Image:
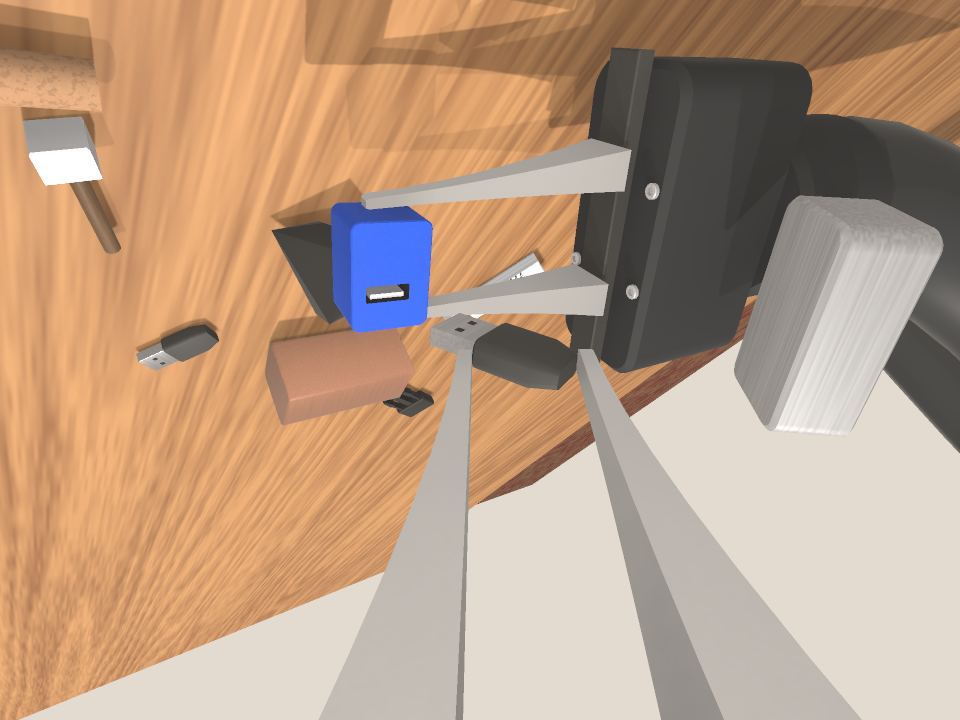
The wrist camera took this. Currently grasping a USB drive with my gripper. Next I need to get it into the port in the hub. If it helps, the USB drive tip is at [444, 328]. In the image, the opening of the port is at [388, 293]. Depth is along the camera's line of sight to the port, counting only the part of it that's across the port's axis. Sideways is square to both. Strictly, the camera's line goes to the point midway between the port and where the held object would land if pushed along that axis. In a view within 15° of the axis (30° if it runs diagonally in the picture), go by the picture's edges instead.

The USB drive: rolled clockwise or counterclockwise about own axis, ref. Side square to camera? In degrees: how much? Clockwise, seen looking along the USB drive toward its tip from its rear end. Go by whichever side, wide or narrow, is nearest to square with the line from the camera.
28° counterclockwise
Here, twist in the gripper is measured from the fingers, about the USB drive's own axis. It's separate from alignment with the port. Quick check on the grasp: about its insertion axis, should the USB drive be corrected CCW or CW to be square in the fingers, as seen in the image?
CCW
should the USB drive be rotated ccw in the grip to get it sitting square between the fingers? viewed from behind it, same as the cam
yes
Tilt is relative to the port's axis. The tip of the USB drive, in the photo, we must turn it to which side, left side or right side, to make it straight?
right
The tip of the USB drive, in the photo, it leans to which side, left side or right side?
left
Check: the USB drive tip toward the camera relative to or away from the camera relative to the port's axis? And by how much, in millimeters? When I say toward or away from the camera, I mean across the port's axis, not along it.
0 mm
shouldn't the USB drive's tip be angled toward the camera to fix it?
no
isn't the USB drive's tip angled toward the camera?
yes
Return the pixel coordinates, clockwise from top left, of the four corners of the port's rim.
[366, 287], [409, 283], [408, 299], [366, 303]
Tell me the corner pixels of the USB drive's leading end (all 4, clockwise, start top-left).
[430, 326], [459, 312], [457, 329], [428, 344]
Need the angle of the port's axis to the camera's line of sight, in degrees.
30
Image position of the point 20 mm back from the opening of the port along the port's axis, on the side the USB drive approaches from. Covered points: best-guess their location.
[416, 325]
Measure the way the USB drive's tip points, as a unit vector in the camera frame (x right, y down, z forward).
[-0.85, -0.32, 0.42]
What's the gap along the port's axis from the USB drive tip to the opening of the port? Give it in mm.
29 mm
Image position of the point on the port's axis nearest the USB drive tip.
[430, 341]
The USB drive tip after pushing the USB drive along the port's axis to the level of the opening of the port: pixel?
[400, 282]
